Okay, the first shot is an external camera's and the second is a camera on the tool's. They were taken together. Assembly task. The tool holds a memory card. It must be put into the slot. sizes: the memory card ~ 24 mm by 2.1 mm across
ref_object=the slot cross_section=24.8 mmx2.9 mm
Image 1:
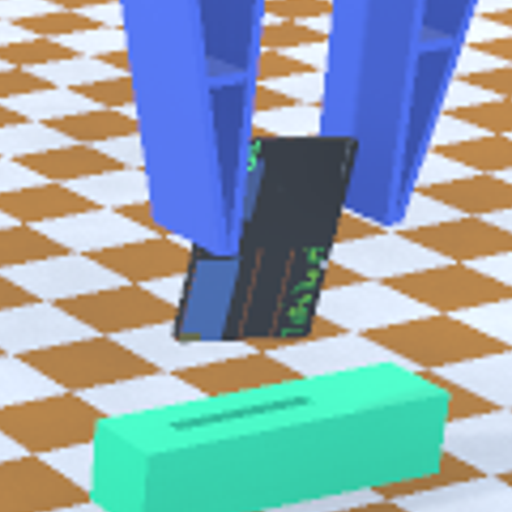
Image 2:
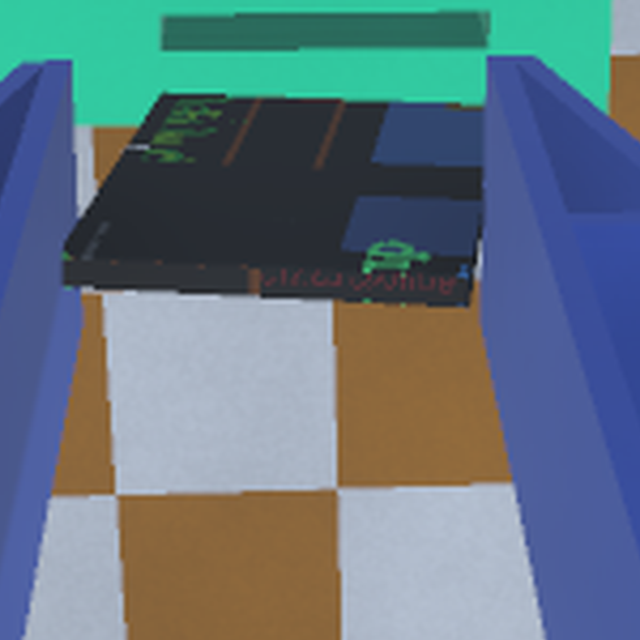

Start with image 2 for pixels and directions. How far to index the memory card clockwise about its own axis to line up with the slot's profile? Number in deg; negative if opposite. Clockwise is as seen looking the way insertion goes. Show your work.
Across its leading end, its midline runs from (162, 105) to (499, 118)
Matched to the slot, that would run from (162, 105) to (499, 118)
So it's rolled about 0°
So: 0
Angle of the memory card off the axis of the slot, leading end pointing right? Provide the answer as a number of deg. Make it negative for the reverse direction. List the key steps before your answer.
Leading end at (328, 111)
30 mm back along its center line: (265, 269)
If it were straight, that would be at (341, 279)
The difference has a component of 74.7 px left
At about 17.18 px/mm, that's 74.7 / 17.18 = 4.3 mm
Its rear end leans asin(4.3 / 30) = 8° that way, so its leading end points right
So: +8
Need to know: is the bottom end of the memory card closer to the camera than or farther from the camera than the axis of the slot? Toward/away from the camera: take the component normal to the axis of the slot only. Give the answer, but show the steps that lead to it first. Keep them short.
Image 2: leading end at (328, 111), slot at (324, 31)
Image 1: leading end at (240, 338), slot at (242, 412)
Let g be the gap along the axis, d the offset away from image 2's camera, and s the offset to the right in image 2
s ≈ -0.1 mm
In image 2 it looks 5.7 mm out along the axis: 0.29 g + 0.96 d = 5.7
In image 1 it looks 11.6 mm out along the axis: 0.92 g + 0.3 d - 0.26 s = 11.6
Solving: g = 11.8 mm, d = 2.4 mm
So: Farther
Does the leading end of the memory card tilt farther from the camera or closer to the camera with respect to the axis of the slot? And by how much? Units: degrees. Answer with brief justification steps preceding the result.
Leading end at (328, 111)
30 mm back along its center line: (265, 269)
If it were straight, that would be at (341, 279)
The difference has a component of 13.5 px closer to the camera
At about 15.82 px/mm, that's 13.5 / 15.82 = 0.9 mm
Its rear end leans asin(0.9 / 30) = 2° that way, so its leading end points farther from the camera
So: Farther, 2 degrees
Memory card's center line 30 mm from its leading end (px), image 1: (286, 151)
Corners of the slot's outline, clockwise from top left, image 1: (168, 423), (304, 395), (316, 402), (178, 430)
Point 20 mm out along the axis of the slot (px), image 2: (331, 118)
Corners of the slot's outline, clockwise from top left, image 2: (159, 14), (490, 11), (489, 48), (160, 51)
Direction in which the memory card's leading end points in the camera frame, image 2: [0.17, -0.33, 0.93]
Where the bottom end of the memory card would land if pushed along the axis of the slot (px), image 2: (325, 61)
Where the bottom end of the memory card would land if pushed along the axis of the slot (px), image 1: (233, 407)
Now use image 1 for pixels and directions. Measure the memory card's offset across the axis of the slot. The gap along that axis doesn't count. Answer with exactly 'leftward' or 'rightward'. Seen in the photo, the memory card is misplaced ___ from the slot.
leftward
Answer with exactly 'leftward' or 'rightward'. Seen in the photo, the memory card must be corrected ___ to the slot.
rightward
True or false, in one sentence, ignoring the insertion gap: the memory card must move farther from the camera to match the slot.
False, it must not move farther from the camera.
